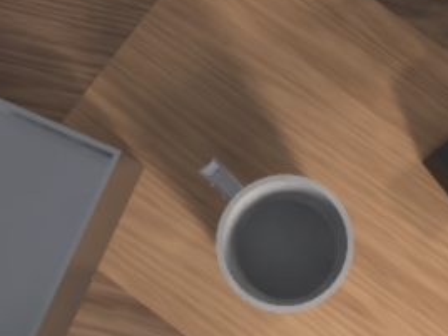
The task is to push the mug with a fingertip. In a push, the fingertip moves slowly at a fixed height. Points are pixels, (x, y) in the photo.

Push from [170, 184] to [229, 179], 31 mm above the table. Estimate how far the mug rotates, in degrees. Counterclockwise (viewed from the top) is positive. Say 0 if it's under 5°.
-31
